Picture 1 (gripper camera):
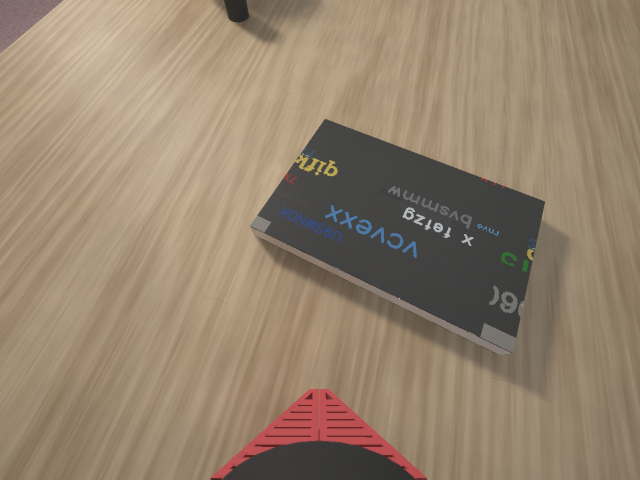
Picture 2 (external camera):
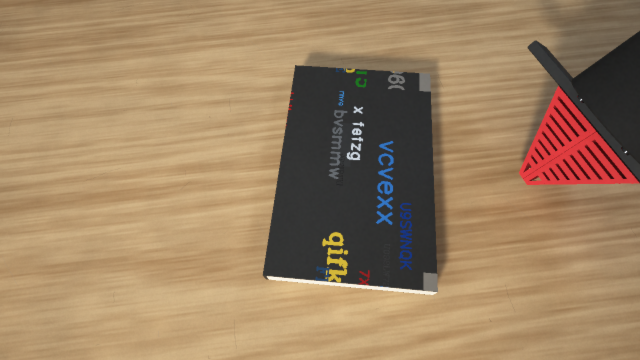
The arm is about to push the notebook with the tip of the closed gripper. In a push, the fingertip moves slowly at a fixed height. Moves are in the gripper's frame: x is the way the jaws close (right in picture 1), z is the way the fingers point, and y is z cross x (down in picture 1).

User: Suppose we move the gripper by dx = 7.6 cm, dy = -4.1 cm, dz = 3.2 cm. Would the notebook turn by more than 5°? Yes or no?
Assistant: Yes

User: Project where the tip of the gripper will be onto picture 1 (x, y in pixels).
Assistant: [455, 286]

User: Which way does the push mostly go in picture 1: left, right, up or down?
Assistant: right
